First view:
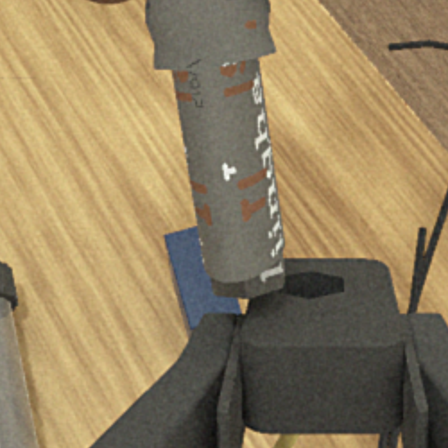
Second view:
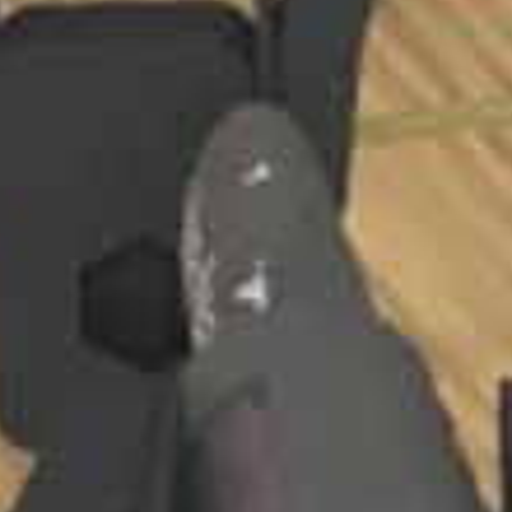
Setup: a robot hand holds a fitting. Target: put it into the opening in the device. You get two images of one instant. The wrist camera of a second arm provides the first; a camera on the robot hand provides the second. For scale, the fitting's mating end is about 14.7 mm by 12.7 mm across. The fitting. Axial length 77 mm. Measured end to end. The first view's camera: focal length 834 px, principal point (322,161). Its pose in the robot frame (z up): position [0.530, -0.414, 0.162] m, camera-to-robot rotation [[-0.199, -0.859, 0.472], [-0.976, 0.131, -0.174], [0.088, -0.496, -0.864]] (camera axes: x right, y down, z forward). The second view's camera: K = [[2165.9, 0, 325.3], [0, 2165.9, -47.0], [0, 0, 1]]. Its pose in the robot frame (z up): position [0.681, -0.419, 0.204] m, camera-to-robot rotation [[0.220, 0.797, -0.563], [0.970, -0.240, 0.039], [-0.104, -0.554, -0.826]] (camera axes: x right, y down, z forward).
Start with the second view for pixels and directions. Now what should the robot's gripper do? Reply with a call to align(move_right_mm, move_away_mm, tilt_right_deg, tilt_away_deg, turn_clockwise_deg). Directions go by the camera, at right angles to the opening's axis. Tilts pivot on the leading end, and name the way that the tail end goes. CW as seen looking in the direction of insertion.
align(-9.3, 8.9, -7, 2, 0)
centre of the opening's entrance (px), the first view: (309,284)
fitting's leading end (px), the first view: (250,284)
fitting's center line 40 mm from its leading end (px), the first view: (216,66)
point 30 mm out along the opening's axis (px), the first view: (309,129)
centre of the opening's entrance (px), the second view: (147,305)
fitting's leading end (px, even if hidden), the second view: (254,242)
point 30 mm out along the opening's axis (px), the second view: (120,447)
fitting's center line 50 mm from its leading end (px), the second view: (320,487)
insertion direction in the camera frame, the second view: [0.00, -0.24, 0.97]
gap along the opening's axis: 2.7 mm
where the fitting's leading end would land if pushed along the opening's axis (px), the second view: (254,232)
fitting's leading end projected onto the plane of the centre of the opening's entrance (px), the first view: (250,298)
